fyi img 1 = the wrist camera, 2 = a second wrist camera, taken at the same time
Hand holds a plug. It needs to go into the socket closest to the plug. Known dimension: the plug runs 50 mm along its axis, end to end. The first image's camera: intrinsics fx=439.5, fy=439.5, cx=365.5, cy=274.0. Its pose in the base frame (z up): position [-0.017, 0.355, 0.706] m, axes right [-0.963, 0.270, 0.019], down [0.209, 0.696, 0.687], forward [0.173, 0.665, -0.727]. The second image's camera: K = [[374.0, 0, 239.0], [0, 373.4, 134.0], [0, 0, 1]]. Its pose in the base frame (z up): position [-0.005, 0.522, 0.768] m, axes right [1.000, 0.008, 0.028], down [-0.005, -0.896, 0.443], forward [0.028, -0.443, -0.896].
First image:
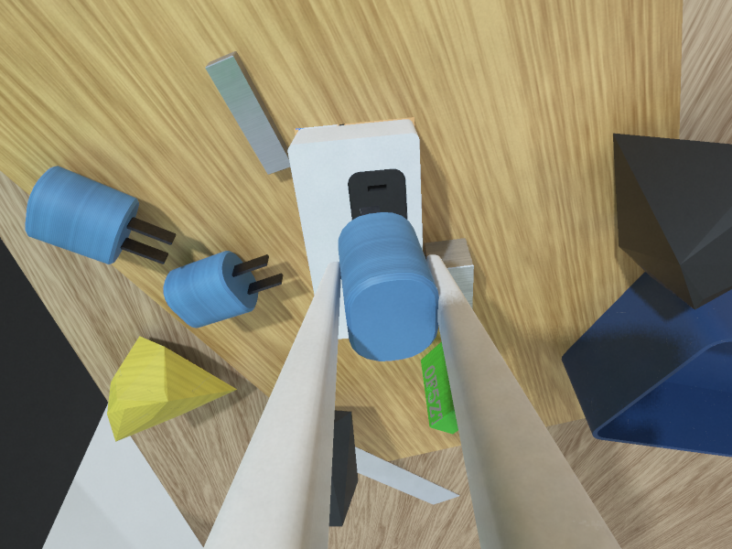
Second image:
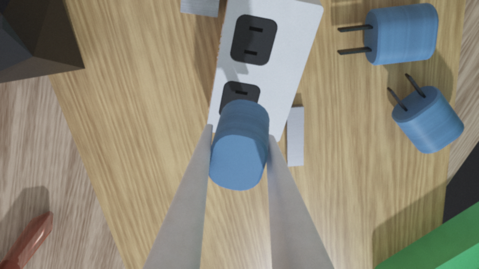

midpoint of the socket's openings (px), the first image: (378, 204)
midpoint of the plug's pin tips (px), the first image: (370, 224)
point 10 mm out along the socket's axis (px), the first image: (379, 215)
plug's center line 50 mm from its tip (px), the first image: (393, 323)
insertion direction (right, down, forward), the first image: [0.00, -0.52, 0.86]
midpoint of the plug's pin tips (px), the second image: (245, 110)
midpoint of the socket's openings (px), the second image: (239, 102)
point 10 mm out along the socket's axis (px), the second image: (238, 112)
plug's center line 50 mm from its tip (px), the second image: (236, 163)
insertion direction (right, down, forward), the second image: [0.01, -0.62, 0.78]
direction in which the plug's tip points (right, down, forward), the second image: [0.09, -0.51, 0.86]
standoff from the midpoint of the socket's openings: 10.7 mm
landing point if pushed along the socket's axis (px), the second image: (245, 99)
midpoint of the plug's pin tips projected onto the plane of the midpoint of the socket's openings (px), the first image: (370, 212)

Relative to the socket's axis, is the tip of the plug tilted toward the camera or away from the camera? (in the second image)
away

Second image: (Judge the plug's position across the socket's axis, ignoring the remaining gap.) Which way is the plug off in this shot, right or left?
It's off to the right.

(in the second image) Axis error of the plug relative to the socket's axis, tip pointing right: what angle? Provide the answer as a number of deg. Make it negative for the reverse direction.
5

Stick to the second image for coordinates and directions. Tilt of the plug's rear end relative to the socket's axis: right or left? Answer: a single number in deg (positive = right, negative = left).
-5

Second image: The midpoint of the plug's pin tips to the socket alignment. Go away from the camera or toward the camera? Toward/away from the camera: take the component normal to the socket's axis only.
away

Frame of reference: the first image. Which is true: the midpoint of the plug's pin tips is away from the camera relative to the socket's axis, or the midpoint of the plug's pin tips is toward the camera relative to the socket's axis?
away

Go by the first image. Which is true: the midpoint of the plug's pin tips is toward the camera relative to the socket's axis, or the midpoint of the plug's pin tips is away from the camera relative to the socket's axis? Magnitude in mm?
away, 2.8 mm
